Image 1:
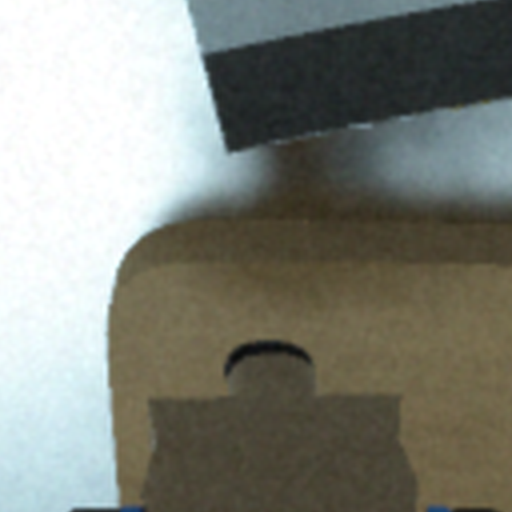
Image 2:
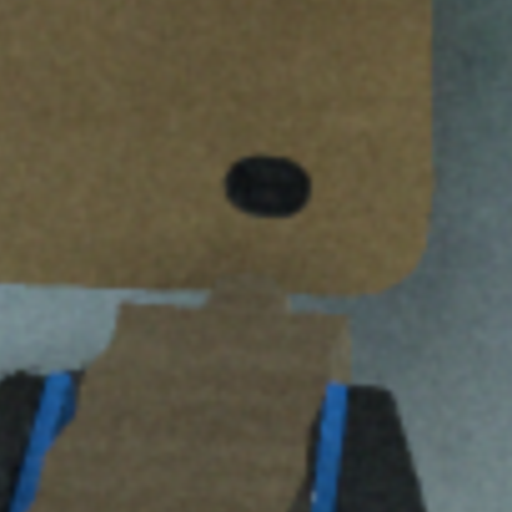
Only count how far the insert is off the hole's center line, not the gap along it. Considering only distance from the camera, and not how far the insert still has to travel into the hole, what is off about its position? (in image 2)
It is too far from the camera
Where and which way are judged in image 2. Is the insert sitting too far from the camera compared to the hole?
Yes
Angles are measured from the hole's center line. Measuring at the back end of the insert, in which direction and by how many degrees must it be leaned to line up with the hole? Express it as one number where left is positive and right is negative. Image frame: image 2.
-2°
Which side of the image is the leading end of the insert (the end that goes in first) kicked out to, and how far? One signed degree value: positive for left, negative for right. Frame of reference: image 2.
-2°
